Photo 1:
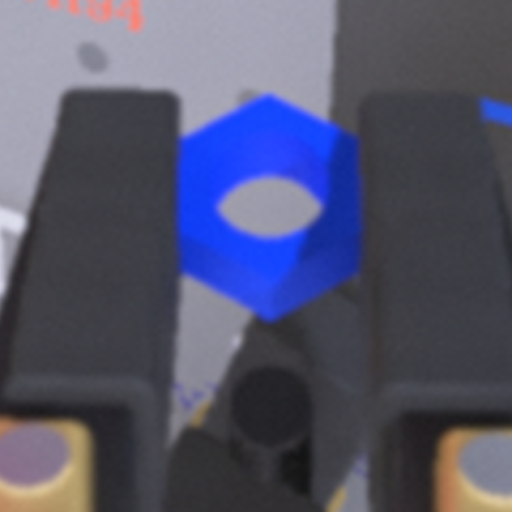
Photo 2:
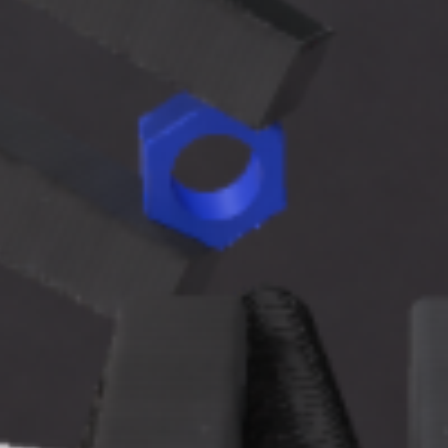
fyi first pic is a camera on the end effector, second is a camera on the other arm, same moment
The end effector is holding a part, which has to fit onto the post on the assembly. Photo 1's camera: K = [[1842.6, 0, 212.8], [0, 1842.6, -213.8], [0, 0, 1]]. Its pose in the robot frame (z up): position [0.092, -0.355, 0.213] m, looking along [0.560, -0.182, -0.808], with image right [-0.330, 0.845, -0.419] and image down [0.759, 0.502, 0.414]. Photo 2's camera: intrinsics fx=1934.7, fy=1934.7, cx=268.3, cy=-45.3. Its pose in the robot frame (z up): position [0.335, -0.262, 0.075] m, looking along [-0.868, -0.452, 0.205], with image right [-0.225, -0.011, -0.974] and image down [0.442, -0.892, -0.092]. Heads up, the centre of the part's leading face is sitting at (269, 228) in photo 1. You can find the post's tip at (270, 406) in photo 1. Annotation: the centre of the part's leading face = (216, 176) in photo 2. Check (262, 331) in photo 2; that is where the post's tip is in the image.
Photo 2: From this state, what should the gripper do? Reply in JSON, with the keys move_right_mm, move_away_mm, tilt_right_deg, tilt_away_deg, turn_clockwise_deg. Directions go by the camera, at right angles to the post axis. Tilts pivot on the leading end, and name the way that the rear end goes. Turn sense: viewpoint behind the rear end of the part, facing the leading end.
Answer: {"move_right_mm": 0.0, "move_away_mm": 0.0, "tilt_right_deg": 0, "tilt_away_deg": 0, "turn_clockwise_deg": 0}
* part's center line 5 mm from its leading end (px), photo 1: (269, 195)
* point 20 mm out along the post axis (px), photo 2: (232, 230)
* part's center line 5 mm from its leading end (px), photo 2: (210, 157)
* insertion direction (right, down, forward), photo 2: [0.13, 0.25, -0.96]
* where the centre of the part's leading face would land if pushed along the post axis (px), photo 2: (262, 331)
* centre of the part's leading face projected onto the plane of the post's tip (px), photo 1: (270, 406)
